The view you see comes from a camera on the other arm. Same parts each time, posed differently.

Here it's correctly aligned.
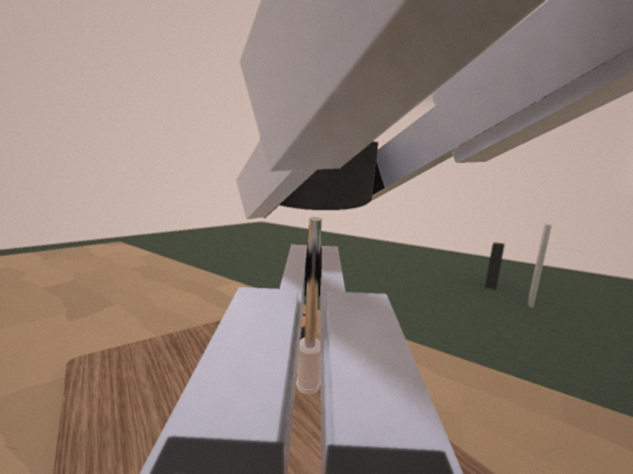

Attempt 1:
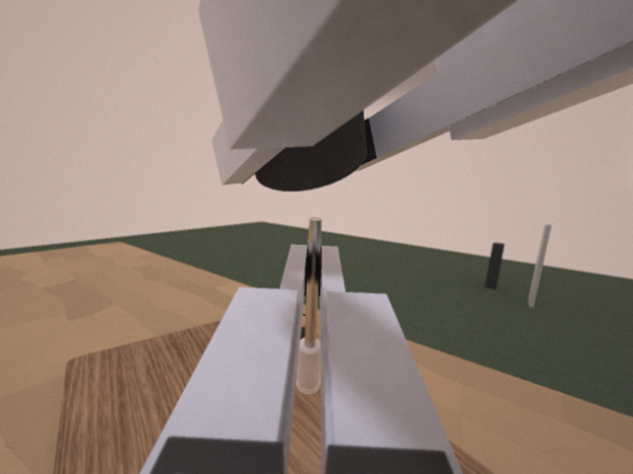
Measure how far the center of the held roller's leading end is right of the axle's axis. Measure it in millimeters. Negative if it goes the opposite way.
-3
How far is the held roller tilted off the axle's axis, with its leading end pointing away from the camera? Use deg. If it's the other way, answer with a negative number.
20
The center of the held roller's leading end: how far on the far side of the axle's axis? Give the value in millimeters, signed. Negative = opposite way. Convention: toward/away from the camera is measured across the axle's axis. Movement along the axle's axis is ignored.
1
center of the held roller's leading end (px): [310, 162]
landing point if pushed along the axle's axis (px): [308, 217]

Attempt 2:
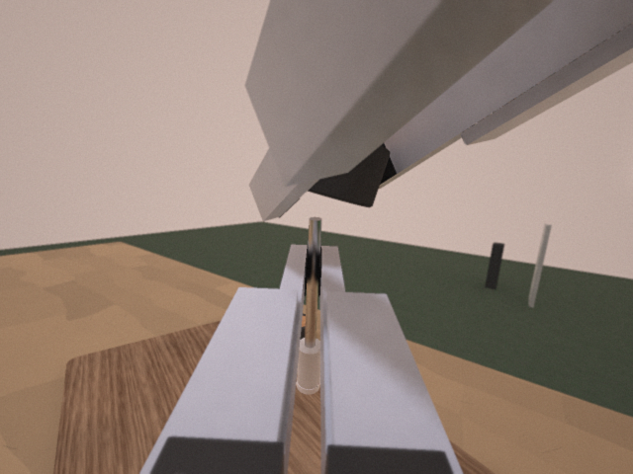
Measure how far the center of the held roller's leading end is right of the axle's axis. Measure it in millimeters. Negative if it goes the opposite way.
2
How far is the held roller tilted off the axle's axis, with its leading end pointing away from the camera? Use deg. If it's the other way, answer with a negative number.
-9
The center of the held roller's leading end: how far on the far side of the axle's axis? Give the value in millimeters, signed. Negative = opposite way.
3
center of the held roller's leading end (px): [320, 192]
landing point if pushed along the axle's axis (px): [319, 216]
